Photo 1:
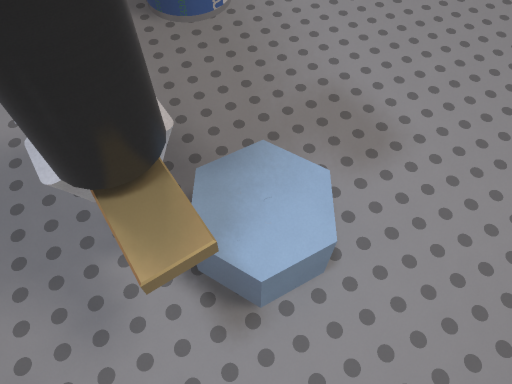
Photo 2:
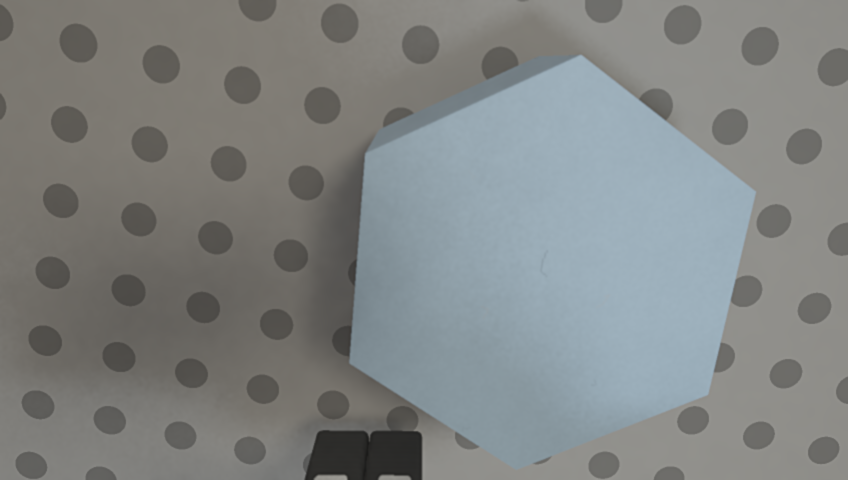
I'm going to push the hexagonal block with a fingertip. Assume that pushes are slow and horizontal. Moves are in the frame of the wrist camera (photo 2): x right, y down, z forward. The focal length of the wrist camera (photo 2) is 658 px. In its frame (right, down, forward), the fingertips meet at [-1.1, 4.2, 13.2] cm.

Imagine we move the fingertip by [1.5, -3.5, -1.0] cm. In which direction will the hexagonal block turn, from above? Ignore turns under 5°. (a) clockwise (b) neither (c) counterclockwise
a
